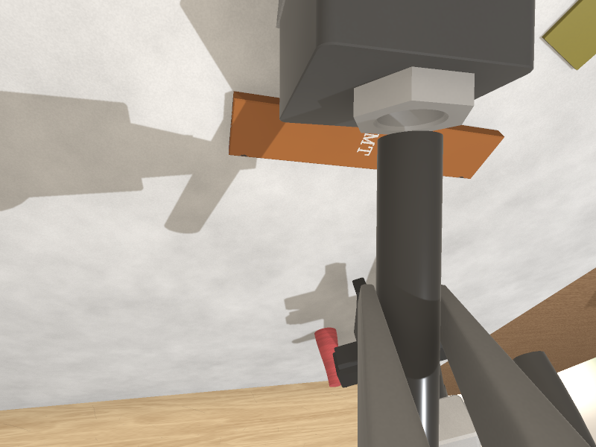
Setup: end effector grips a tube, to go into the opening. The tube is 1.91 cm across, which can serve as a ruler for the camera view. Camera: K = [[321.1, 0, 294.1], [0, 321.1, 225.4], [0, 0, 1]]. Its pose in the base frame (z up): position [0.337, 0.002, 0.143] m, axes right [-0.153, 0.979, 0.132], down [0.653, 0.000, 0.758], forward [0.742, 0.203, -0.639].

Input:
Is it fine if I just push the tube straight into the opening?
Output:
Yes. It's lined up and straight, so guide it straight in.
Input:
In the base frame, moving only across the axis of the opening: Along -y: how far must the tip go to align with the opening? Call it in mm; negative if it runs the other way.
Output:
0
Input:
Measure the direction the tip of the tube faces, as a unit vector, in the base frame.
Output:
[-0.67, 0.00, -0.74]
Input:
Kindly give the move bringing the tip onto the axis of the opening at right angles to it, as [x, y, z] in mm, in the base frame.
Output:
[0.0, 0.0, 0.0]
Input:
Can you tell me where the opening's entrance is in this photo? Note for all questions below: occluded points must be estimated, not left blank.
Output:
(409, 121)
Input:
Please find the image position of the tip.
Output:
(409, 139)
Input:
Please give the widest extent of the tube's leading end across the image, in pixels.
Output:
66 px
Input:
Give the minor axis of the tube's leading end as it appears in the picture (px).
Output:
15 px
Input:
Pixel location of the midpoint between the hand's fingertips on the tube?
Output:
(399, 292)
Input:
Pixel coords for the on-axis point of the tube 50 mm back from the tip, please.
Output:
(407, 300)
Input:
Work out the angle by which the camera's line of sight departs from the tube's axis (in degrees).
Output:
77 degrees
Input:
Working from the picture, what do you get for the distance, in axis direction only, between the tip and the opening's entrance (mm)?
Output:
5 mm
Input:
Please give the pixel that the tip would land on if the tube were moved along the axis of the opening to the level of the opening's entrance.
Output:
(409, 121)
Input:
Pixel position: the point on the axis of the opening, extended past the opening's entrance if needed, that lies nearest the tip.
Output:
(409, 139)
